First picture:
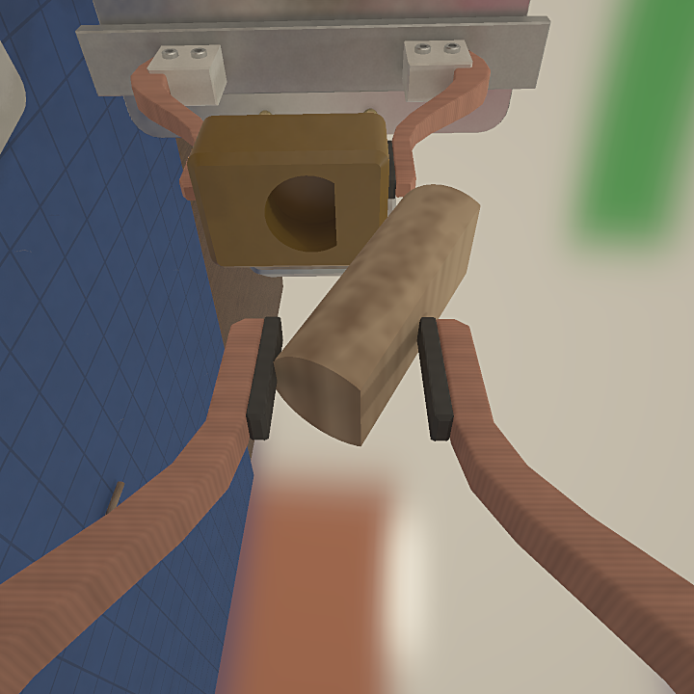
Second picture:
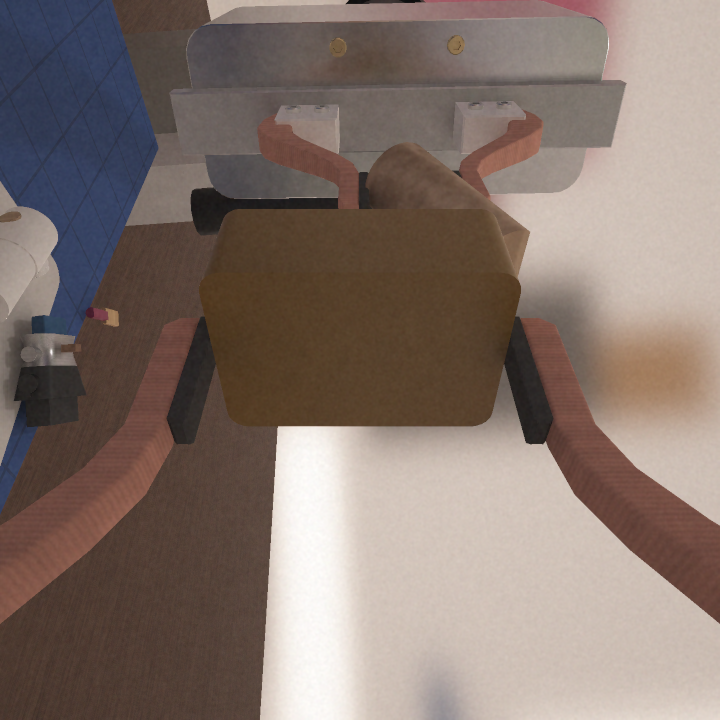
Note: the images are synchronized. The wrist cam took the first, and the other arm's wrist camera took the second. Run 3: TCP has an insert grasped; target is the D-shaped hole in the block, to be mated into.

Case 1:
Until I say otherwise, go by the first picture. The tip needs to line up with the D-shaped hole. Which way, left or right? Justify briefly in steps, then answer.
Tip at [444, 231], D-shaped hole at [309, 216]
Gap along the axis ≈ 17.9 mm
Pushed straight in, it lands at [432, 171]
Its miss has a component of 124.7 px right
Scale that way ≈ 5.5 px/mm
Offset = 124.7 / 5.5 = 22.7 mm
Answer: Left
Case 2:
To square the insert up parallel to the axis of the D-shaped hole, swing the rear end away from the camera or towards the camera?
Towards
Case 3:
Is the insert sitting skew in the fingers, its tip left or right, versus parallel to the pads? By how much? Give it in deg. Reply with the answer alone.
Right, 29 deg
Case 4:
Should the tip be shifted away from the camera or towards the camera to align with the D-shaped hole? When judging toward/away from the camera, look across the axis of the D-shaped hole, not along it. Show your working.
Tip at [444, 231], D-shaped hole at [309, 216]
Gap along the axis ≈ 17.9 mm
Pushed straight in, it lands at [432, 171]
Its miss has a component of 38.2 px towards the camera
Scale that way ≈ 4.84 px/mm
Offset = 38.2 / 4.84 = 7.9 mm
Answer: Away
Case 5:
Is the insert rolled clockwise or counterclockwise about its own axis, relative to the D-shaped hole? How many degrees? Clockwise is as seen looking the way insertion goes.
Clockwise, 1 deg
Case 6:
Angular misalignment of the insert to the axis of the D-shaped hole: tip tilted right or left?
Right
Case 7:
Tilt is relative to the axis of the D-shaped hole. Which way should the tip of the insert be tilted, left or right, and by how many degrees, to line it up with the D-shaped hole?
Left, 30 degrees
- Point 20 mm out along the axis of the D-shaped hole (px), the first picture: [303, 286]
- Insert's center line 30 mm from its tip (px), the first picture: [347, 374]
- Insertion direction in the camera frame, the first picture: [0.00, -0.74, 0.67]
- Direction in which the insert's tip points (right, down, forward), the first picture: [0.50, -0.70, 0.51]
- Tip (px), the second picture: [501, 270]
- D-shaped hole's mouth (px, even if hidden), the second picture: [382, 287]
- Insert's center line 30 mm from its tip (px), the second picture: [410, 190]
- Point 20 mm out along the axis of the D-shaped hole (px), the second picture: [378, 219]
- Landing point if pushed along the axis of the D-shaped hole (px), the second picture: [522, 334]
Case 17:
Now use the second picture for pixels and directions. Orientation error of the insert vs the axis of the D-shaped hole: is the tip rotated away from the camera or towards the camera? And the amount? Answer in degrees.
Away, 14 deg
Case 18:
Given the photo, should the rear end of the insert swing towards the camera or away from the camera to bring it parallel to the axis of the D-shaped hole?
Away
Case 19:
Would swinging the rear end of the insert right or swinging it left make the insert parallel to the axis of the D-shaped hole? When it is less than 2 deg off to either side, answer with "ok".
Right
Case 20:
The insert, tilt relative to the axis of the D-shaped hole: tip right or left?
Right
